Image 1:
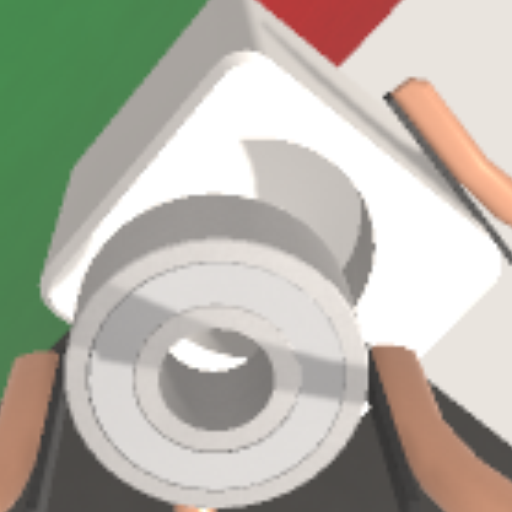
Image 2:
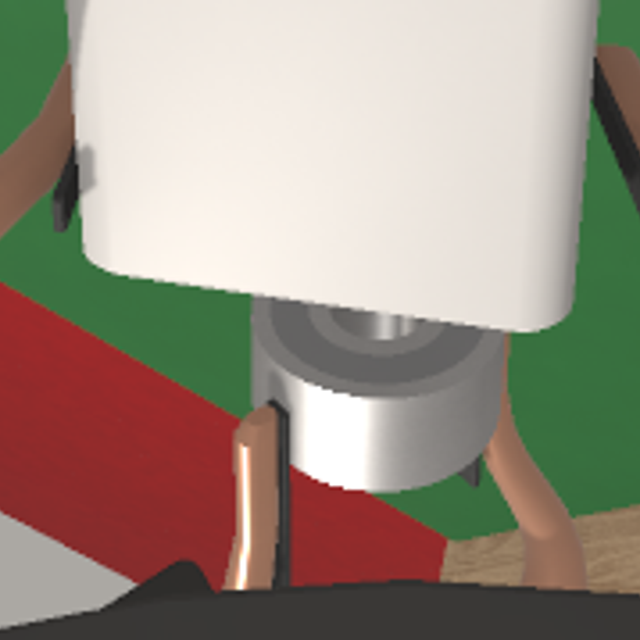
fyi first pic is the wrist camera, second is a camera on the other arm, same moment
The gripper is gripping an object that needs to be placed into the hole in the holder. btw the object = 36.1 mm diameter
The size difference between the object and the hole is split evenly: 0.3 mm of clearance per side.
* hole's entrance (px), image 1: x=255, y=252
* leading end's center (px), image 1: x=213, y=324
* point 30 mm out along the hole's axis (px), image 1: x=268, y=340
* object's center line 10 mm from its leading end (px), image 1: x=215, y=360
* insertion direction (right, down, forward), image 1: [-0.01, -0.36, 0.93]
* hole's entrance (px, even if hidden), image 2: x=349, y=148
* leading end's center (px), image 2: x=377, y=307
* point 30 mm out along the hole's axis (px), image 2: x=347, y=341
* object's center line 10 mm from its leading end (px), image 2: x=376, y=365
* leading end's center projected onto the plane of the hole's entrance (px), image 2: x=382, y=127
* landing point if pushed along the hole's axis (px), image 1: x=209, y=242
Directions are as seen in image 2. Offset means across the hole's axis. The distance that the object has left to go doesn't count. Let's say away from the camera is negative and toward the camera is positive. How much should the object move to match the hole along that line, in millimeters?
+5.9 mm
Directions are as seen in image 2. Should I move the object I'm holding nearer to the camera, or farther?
I should move it nearer.
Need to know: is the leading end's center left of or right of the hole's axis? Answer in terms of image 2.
right
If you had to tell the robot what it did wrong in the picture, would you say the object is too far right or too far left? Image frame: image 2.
I'd say it's too far right.
